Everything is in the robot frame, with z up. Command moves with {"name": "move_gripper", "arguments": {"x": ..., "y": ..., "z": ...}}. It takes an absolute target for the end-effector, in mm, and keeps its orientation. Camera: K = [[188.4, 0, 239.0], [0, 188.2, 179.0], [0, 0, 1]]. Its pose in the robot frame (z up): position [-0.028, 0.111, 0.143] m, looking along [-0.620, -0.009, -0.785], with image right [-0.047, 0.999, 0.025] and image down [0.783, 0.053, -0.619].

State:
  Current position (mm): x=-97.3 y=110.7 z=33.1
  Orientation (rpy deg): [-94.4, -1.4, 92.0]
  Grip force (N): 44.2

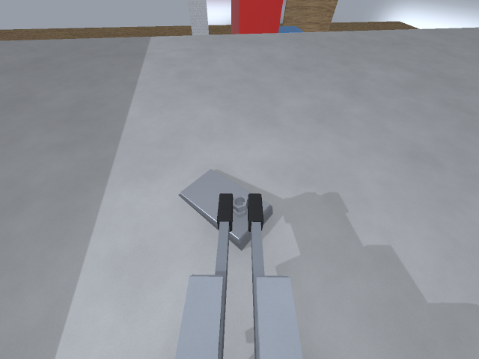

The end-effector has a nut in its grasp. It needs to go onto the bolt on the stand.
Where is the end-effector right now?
x=-97.3 y=110.7 z=33.1
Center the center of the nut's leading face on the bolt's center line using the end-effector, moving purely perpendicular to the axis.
{"name": "move_gripper", "arguments": {"x": -105.2, "y": 108.4, "z": 32.2}}
